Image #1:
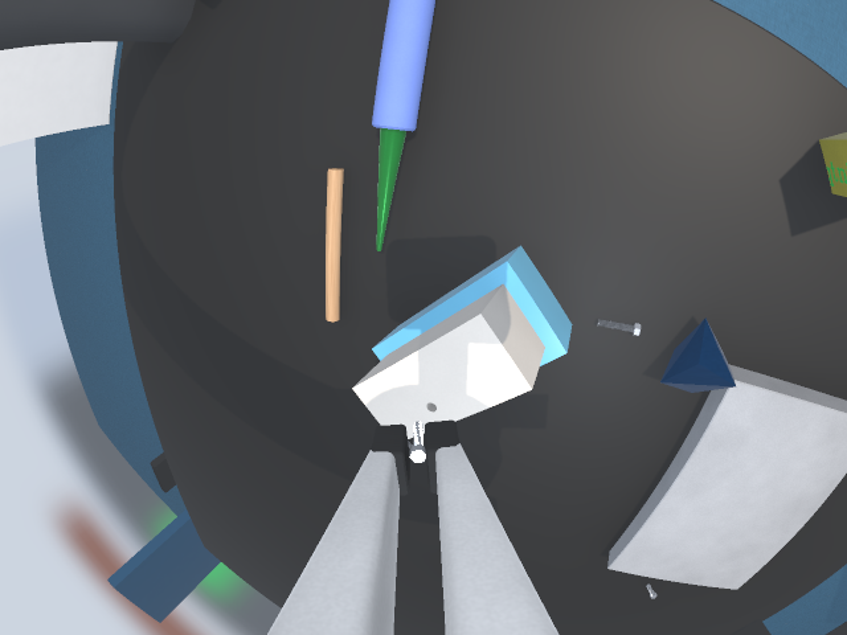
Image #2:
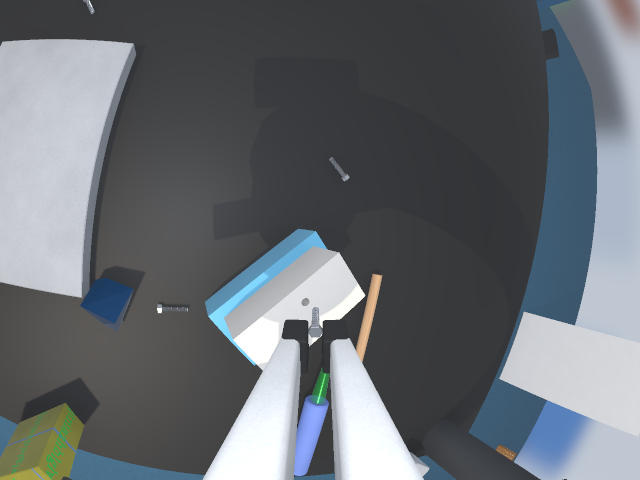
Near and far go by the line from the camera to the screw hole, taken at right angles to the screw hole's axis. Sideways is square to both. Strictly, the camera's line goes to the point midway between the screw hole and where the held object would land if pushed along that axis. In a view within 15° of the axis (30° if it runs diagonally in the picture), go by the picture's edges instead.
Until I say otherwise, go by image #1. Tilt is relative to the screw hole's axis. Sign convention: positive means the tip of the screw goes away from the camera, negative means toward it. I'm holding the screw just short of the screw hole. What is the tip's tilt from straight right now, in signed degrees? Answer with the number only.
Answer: 21

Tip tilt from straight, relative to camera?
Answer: 21° away from the camera.

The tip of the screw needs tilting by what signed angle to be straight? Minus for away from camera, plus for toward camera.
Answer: +21°

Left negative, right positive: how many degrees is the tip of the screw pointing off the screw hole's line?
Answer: -17°
